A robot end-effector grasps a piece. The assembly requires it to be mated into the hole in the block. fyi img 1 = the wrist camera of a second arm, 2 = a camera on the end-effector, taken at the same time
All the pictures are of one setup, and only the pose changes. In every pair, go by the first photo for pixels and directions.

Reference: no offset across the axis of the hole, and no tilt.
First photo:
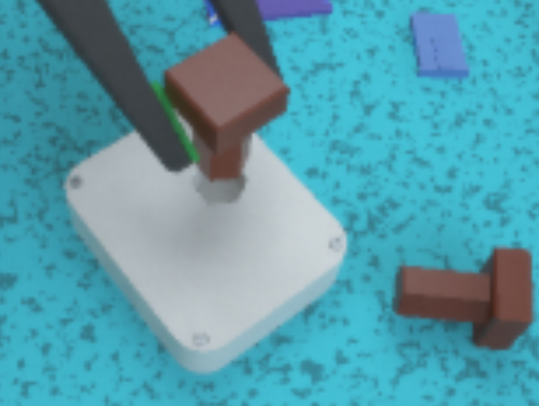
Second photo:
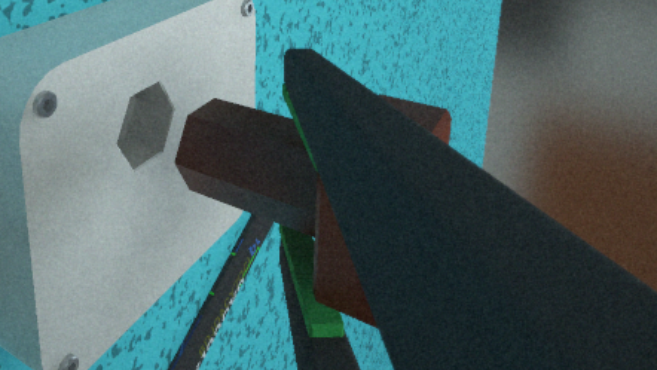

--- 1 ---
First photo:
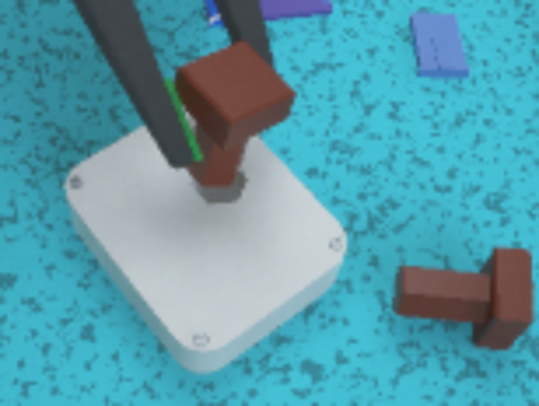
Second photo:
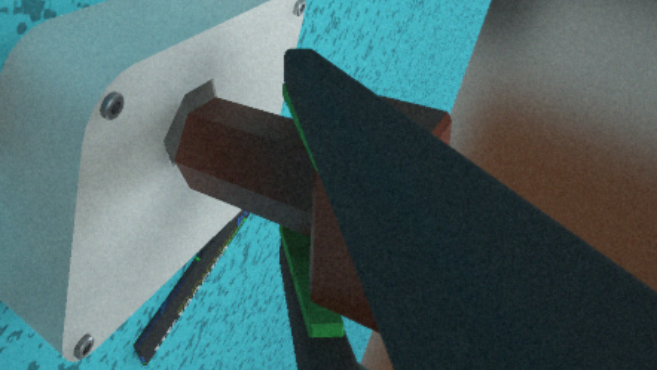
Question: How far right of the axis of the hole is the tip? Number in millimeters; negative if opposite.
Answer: -3
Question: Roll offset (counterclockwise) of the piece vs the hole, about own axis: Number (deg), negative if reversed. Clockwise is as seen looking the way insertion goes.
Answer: 0
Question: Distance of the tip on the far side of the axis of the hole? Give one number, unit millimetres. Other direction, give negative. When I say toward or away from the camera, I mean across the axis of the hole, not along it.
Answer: 2
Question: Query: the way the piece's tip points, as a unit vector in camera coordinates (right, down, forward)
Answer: [-0.20, 0.67, 0.71]

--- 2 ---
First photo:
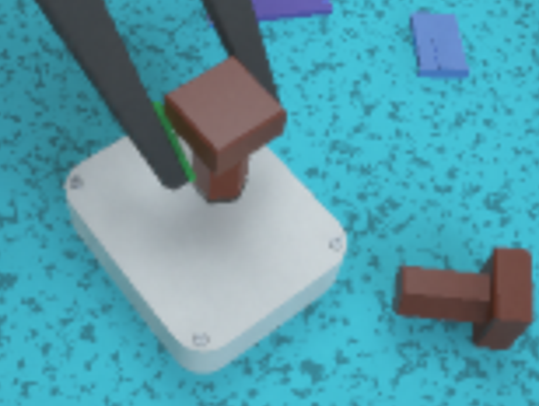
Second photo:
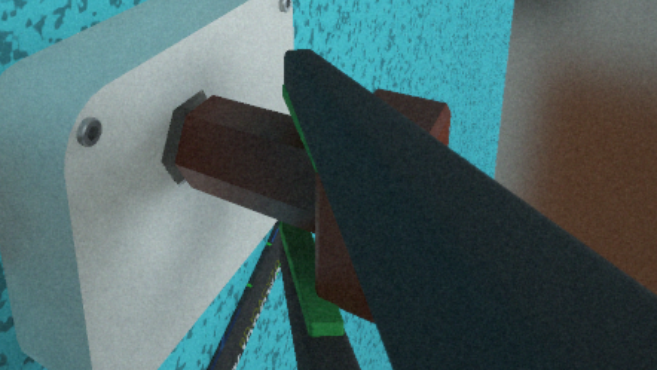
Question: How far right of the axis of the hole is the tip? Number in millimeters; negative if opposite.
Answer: 0
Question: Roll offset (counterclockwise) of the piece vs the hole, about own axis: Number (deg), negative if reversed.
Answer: 0
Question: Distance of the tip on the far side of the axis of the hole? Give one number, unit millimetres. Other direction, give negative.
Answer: 0
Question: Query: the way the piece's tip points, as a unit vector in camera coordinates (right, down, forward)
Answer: [-0.05, 0.57, 0.82]

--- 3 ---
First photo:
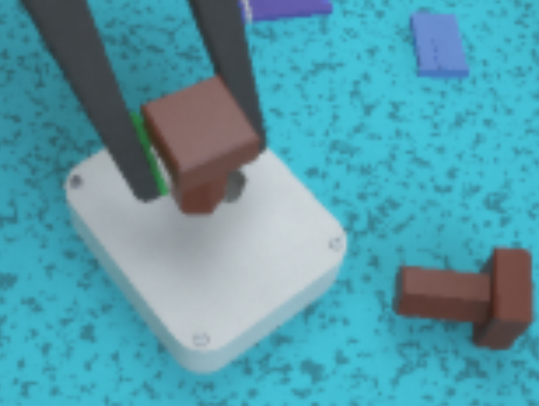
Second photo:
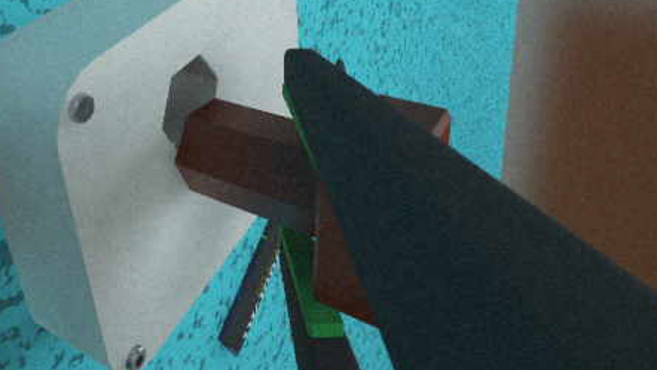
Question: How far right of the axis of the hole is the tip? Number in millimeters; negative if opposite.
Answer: -7
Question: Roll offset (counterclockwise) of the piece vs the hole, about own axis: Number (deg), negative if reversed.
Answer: -10
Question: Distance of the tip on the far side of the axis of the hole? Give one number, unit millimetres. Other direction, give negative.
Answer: -6
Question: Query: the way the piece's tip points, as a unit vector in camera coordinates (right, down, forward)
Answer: [-0.05, 0.57, 0.82]
